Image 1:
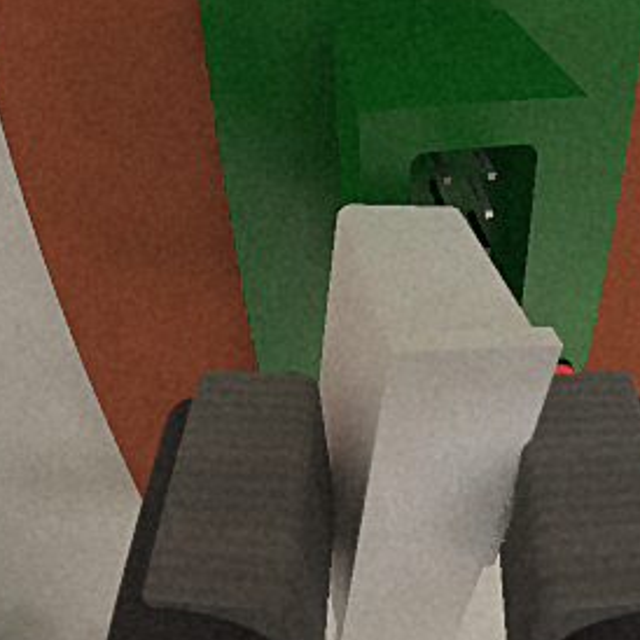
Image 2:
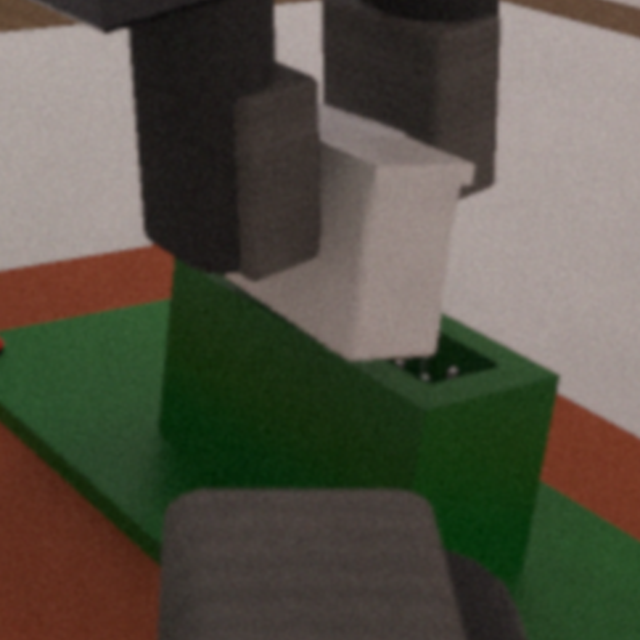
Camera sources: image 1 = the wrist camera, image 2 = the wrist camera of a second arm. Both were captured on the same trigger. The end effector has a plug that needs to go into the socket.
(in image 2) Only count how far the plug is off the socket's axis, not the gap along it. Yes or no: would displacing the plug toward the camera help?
No

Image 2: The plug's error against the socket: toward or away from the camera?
Toward

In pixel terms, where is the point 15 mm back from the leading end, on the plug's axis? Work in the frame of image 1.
(412, 487)

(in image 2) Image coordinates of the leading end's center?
(304, 301)

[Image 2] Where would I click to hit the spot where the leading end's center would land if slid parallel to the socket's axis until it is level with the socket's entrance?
(300, 334)

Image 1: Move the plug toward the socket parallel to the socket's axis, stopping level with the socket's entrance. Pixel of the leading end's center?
(368, 343)

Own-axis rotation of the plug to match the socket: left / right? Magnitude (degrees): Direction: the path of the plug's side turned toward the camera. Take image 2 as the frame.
10° right

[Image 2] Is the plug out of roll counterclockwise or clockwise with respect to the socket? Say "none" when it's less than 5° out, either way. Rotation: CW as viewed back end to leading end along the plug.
Clockwise

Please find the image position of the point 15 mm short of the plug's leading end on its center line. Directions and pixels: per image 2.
(321, 172)

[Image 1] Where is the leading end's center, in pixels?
(374, 371)

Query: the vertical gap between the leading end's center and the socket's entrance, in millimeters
4.1

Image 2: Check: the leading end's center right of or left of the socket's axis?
Left

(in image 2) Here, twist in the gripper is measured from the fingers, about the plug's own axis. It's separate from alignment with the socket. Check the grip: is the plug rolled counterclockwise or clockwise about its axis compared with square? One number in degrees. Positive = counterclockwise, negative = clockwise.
-9

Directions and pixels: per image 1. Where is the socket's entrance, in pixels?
(467, 311)

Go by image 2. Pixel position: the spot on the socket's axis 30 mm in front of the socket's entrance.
(387, 64)

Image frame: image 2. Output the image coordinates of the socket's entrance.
(353, 311)

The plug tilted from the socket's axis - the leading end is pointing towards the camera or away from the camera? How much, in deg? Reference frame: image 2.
5° towards

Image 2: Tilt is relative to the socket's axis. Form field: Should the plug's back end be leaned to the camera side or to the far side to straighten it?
The back end should be leaned 5° to the camera side.
